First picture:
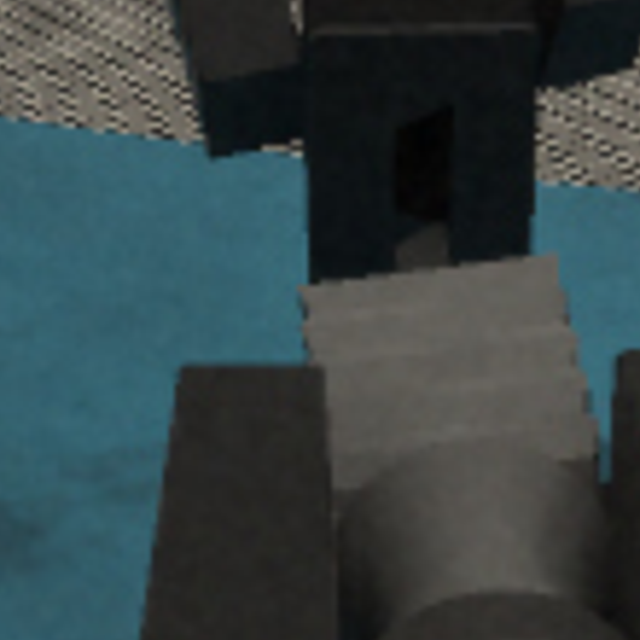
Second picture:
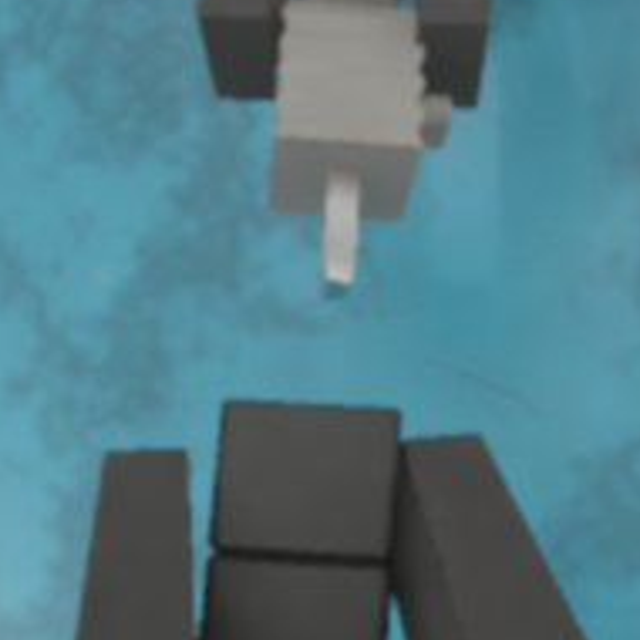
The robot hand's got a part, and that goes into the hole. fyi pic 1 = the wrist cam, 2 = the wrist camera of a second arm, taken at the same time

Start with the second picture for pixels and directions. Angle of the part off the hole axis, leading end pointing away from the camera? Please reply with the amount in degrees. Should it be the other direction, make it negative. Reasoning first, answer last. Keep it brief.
Leading end at (336, 290)
30 mm back along its center line: (347, 41)
If it were straight, that would be at (352, 32)
The difference has a component of 8.8 px away from the camera
At about 4.54 px/mm, that's 8.8 / 4.54 = 1.9 mm
Its tail end leans asin(1.9 / 30) = 4° that way, so its leading end points towards the camera
Answer: -4
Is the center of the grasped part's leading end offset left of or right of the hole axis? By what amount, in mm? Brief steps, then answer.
Leading end at (336, 290), hole at (316, 428)
Gap along the axis ≈ 14.0 mm
Pushed straight in, it lands at (326, 427)
Its miss has a component of 10.1 px right
Scale that way ≈ 10.43 px/mm
Offset = 10.1 / 10.43 = 1.0 mm
Answer: right, 1.0 mm
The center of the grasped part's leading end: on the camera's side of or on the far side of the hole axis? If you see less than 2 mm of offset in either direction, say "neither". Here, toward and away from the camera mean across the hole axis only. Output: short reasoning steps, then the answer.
The second picture: leading end at (336, 290), hole at (316, 428)
The first picture: leading end at (422, 264), hole at (422, 169)
Let g be the gap along the axis, d the offset away from the second picture's camera, and s the offset to the right in the second picture
s ≈ 1.0 mm
In the second picture it looks 13.9 mm out along the axis: 0.98 g - 0.21 d = 13.9
In the first picture it looks 6.2 mm out along the axis: 0.5 g + 0.86 d - 0.07 s = 6.2
Solving: g = 14.0 mm, d = -0.8 mm
Answer: neither
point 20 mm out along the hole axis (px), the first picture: (445, 327)
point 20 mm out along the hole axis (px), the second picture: (330, 238)
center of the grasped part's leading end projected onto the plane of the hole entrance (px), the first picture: (407, 158)
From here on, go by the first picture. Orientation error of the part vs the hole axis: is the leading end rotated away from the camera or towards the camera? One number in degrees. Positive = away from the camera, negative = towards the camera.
-4
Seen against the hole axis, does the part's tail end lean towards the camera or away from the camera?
away
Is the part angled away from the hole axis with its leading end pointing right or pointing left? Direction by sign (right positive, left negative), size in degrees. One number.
-1
